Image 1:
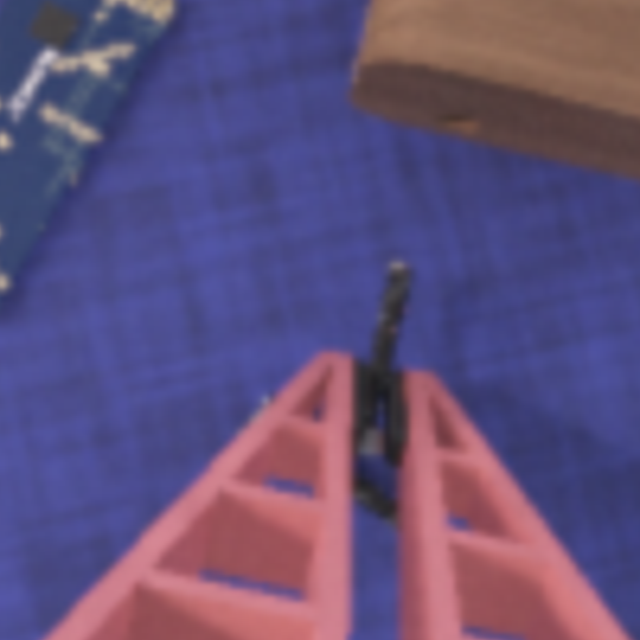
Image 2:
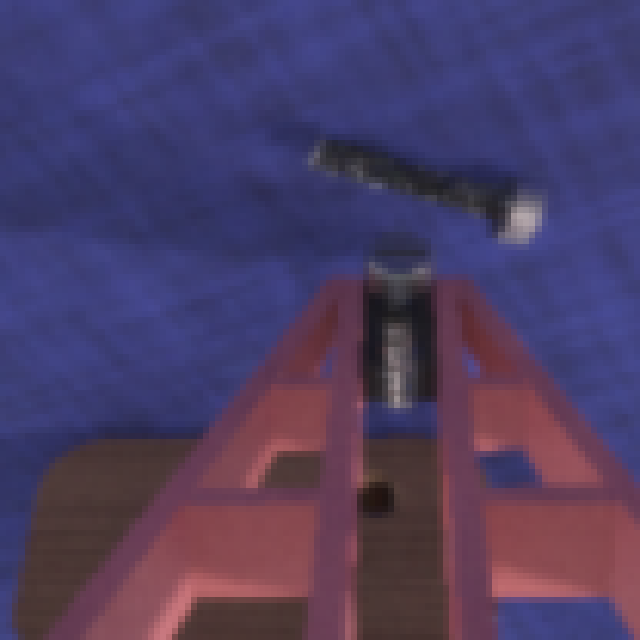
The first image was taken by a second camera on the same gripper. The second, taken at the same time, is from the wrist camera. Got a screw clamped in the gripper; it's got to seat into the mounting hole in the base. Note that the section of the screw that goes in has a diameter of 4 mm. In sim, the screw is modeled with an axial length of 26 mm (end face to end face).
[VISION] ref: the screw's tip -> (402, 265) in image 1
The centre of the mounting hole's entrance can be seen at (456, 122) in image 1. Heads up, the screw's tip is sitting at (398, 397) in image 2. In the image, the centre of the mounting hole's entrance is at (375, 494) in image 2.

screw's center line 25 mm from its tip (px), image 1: (362, 445)
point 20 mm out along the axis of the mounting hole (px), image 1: (426, 260)
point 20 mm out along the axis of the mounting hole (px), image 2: (372, 405)
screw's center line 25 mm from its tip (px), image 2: (399, 258)
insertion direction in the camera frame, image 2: [0.03, 0.67, 0.74]
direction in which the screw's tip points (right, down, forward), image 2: [0.02, 0.67, 0.74]
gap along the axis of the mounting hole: 21.4 mm
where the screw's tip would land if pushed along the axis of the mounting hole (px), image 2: (399, 494)
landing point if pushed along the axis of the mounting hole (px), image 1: (434, 117)
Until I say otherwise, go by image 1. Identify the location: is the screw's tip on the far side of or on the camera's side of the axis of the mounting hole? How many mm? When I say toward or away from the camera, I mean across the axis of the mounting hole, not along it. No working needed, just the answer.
camera's side, 0.2 mm
